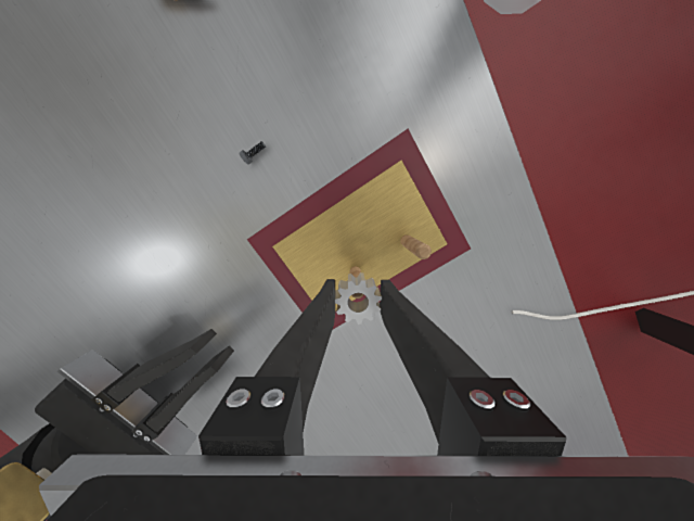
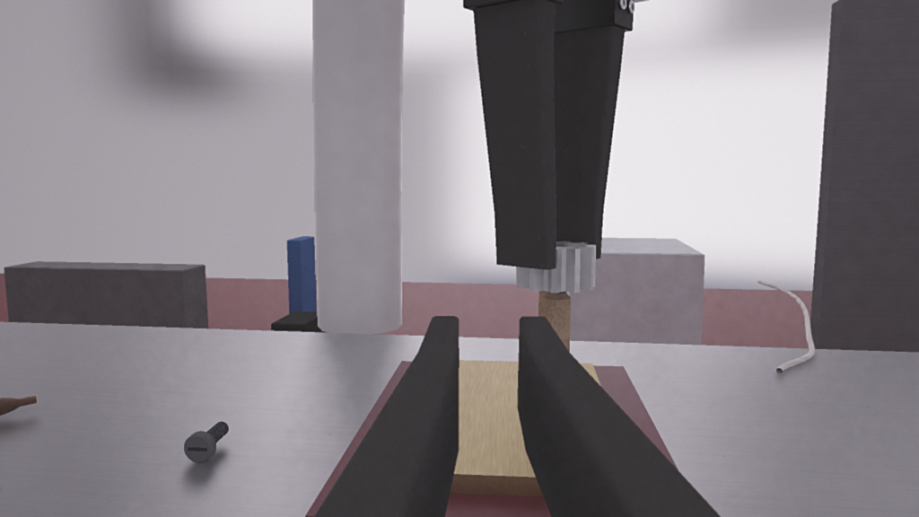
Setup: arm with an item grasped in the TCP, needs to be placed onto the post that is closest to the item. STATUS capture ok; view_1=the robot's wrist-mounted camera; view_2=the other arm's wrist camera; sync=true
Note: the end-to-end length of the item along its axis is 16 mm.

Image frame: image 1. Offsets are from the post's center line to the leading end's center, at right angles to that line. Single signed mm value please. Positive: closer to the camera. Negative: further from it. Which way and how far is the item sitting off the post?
0.7

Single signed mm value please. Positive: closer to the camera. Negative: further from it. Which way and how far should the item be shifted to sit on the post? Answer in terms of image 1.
-0.7

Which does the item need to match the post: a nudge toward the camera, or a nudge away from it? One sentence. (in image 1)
It needs a nudge away from the camera.
